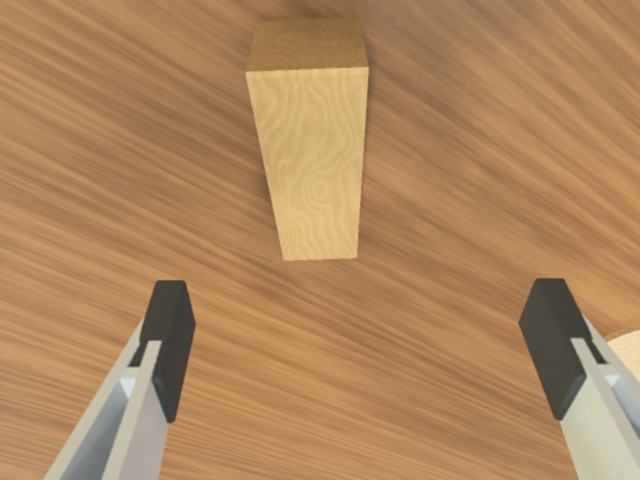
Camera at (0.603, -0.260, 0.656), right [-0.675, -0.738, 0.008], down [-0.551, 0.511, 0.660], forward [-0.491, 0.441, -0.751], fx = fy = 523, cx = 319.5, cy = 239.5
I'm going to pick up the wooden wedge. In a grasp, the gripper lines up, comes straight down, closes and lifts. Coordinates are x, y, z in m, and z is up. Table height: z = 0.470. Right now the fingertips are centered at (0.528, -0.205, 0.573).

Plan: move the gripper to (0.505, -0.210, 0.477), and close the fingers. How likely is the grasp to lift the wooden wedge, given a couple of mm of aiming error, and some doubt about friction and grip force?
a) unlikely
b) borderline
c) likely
a

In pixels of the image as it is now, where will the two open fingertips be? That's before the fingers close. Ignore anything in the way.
(287, 141) and (488, 141)

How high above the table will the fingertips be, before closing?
0.007 m
